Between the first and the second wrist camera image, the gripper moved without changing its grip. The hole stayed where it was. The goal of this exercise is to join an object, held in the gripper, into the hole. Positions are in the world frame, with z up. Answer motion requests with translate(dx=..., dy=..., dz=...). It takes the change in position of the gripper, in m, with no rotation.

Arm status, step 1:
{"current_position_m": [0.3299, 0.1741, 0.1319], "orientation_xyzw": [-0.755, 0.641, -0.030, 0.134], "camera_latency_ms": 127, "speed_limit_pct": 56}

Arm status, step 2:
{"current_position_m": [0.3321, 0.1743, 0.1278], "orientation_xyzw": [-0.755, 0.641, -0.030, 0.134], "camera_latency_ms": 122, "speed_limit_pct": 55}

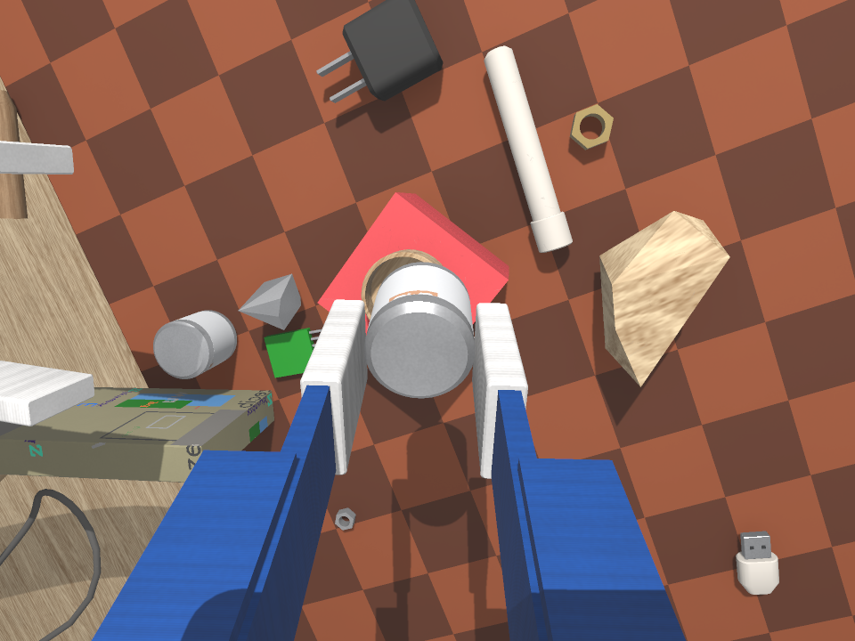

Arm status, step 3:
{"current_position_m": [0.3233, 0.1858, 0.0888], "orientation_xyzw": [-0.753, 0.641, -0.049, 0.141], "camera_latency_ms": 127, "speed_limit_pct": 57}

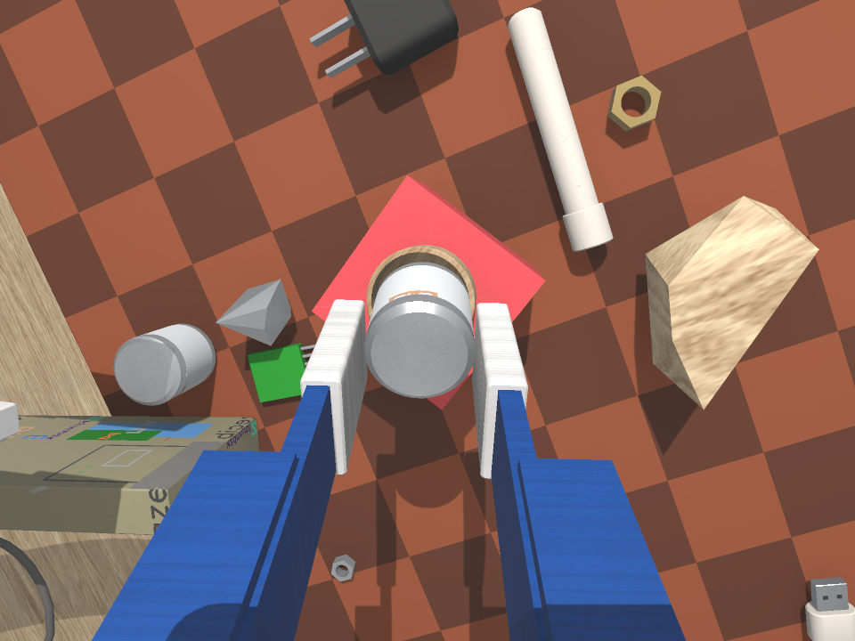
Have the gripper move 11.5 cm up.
translate(dx=0.0000, dy=0.0000, dz=0.1150)
